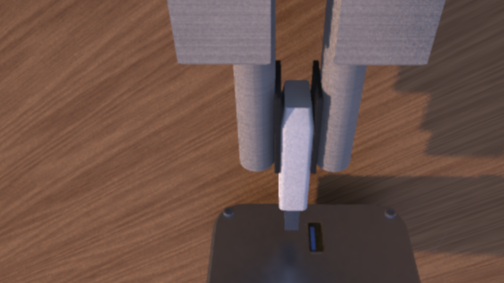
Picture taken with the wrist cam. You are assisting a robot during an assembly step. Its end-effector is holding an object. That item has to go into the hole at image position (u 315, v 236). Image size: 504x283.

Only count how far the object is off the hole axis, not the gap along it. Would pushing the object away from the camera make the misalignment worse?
No
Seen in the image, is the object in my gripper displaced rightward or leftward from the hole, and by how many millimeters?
Leftward, 8.9 mm
